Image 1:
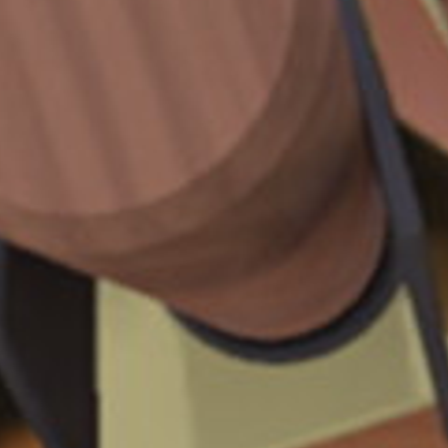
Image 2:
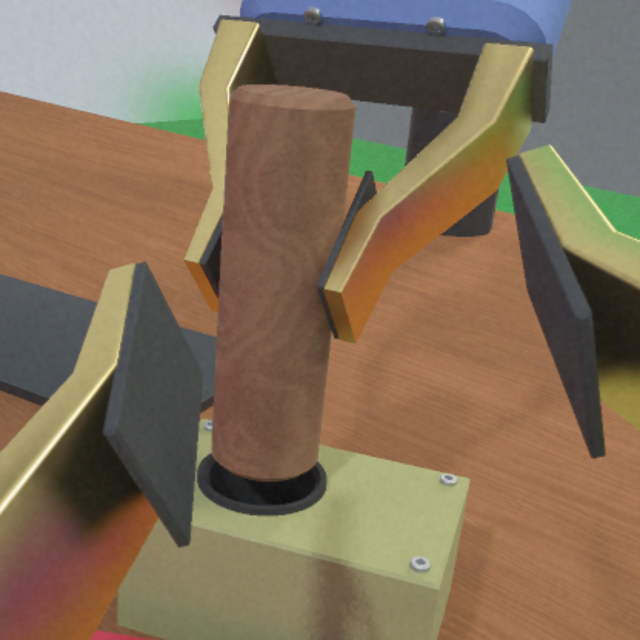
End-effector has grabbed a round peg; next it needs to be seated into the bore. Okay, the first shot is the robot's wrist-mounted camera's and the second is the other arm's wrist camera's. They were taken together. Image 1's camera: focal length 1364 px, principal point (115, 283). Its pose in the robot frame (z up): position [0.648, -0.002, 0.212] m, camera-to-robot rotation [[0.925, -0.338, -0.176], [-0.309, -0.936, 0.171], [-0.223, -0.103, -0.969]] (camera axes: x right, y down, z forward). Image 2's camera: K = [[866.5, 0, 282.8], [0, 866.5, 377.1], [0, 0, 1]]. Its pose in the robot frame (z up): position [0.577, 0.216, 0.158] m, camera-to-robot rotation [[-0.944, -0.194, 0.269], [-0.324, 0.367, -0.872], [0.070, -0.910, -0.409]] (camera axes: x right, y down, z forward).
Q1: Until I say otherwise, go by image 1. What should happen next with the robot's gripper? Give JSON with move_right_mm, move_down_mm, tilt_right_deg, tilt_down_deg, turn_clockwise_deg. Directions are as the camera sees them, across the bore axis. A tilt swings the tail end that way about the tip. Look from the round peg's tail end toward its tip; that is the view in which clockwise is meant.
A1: {"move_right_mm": 0.1, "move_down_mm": -0.2, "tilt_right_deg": 0, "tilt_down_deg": -1, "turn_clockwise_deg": 0}
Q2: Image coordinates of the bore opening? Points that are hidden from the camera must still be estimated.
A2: (274, 228)
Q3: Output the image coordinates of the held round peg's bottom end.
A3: (269, 224)
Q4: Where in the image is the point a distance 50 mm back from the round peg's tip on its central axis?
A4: (203, 147)
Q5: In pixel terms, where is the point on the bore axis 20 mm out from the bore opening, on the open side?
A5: (255, 203)
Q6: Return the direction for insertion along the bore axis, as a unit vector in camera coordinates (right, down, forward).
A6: [0.22, 0.10, 0.97]
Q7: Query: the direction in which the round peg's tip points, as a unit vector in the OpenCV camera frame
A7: [0.23, 0.09, 0.97]
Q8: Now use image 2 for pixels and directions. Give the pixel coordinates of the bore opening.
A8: (262, 473)
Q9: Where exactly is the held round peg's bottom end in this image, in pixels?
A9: (264, 457)
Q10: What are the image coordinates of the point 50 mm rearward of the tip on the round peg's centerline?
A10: (278, 275)
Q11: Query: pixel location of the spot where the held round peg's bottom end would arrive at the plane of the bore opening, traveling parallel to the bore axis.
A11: (263, 473)
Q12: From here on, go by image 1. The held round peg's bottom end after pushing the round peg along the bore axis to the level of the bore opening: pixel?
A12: (273, 230)
